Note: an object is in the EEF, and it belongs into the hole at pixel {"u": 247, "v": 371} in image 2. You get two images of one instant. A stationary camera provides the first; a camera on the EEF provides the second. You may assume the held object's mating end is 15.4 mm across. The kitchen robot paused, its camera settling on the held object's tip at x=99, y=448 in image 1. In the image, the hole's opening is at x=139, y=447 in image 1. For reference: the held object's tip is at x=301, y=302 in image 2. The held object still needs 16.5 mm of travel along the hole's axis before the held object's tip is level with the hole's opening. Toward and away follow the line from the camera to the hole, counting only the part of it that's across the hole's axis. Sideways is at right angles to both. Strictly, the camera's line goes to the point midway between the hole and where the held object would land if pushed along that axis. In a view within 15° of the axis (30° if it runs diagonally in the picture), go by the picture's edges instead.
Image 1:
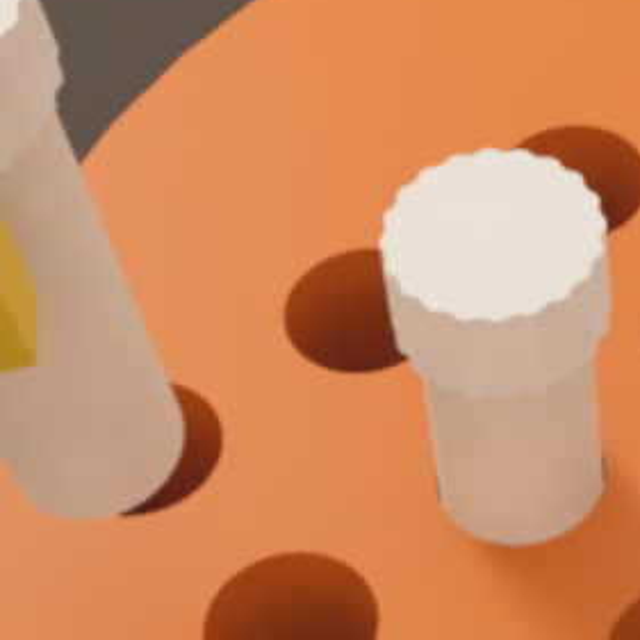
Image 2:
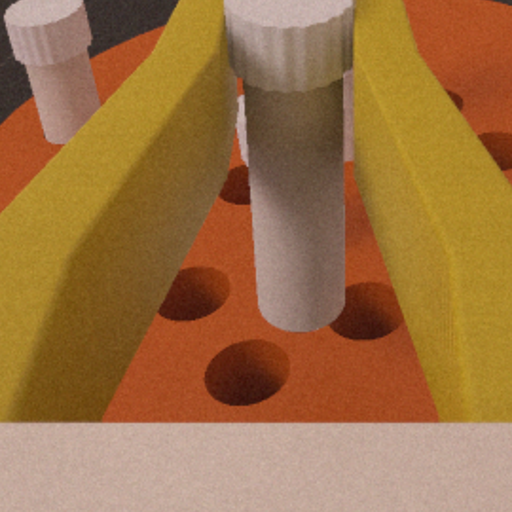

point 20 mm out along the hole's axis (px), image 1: x=103, y=315
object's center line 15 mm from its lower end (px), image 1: x=57, y=358
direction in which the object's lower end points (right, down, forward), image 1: [0.07, 0.60, 0.80]
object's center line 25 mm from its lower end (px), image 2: x=297, y=193
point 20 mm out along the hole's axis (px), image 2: x=230, y=288
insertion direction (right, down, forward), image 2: [0.10, 0.89, 0.45]
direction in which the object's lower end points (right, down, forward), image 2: [0.00, 0.86, 0.51]
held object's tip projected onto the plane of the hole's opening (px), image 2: x=312, y=370
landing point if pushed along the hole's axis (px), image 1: x=130, y=554
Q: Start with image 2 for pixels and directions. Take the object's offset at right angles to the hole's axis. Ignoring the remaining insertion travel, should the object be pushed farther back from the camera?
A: Yes.
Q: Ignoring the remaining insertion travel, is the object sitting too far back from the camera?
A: No.
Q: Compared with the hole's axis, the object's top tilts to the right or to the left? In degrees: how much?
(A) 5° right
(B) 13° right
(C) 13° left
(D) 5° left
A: A
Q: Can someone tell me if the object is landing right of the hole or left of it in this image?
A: It's landing right of it.
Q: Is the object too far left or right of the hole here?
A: right
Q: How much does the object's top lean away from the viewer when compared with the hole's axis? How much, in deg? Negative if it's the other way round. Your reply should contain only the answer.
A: -5
